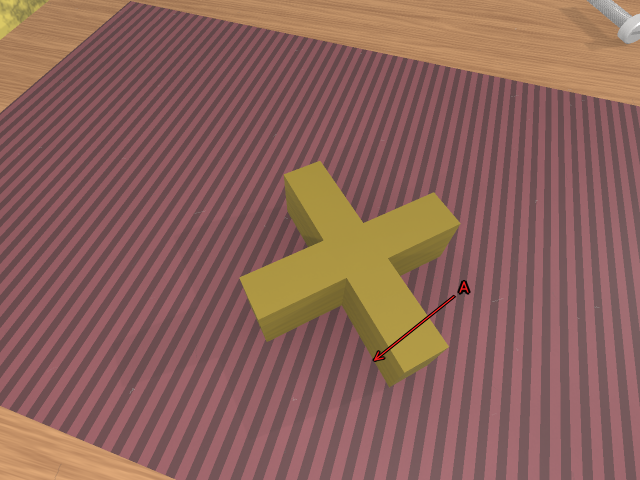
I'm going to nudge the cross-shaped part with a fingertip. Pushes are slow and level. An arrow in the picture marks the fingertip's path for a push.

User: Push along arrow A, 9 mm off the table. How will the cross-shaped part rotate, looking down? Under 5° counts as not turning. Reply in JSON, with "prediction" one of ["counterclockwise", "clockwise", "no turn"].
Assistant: {"prediction": "clockwise"}
